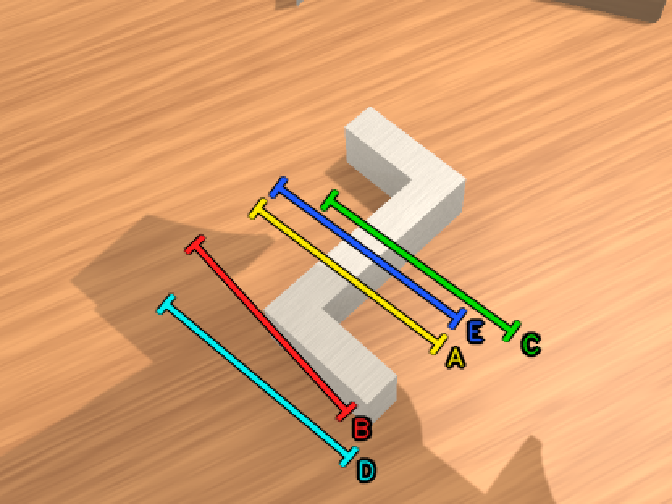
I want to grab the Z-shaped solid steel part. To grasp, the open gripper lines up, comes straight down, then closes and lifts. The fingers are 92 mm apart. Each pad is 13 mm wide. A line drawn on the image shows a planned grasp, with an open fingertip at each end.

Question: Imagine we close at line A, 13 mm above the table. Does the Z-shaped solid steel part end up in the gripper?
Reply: Yes.
